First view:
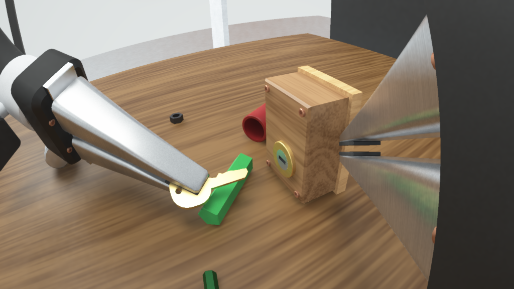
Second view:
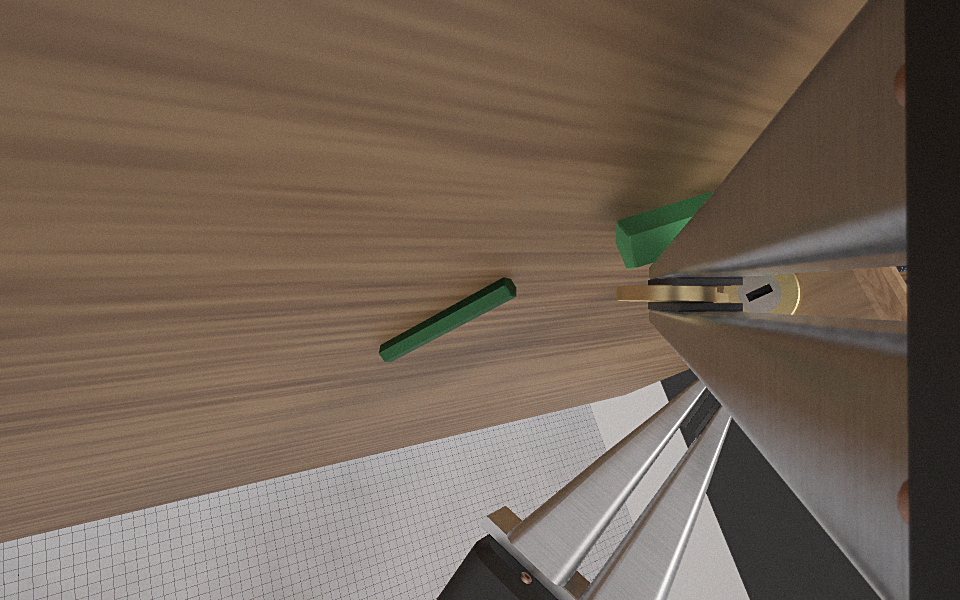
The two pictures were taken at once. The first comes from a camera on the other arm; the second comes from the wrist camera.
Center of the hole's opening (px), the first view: (282, 159)
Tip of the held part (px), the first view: (246, 170)
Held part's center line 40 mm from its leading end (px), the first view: (185, 190)
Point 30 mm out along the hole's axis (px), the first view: (241, 173)
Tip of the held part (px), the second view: (724, 298)
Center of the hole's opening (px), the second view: (759, 292)
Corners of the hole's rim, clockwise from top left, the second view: (745, 294), (769, 283), (773, 291), (749, 302)
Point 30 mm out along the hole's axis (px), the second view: (719, 292)
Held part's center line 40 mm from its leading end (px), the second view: (660, 294)
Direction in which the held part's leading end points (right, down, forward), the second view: [0.73, 0.03, 0.68]
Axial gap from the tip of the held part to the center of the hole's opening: 26 mm
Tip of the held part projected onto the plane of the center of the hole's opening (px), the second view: (759, 297)
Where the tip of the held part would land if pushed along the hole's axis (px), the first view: (282, 158)

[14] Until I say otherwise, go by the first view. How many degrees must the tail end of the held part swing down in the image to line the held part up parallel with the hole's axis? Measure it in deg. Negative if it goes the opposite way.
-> 0.7

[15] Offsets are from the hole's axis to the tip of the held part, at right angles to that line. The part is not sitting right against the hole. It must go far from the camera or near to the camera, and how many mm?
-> Far from the camera, by 2 mm.

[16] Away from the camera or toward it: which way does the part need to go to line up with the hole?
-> away

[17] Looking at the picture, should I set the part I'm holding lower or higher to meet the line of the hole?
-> lower

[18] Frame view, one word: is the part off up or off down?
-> up

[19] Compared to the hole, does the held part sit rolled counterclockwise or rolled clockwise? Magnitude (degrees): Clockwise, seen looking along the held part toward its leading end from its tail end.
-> Clockwise, 25.1°

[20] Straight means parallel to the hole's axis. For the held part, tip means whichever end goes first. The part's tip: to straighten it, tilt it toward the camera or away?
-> Away, by 2.4°.

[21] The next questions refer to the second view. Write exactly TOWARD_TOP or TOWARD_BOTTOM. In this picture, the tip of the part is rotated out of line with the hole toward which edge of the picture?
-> TOWARD_BOTTOM

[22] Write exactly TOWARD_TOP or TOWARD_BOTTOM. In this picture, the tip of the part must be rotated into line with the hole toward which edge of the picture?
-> TOWARD_TOP
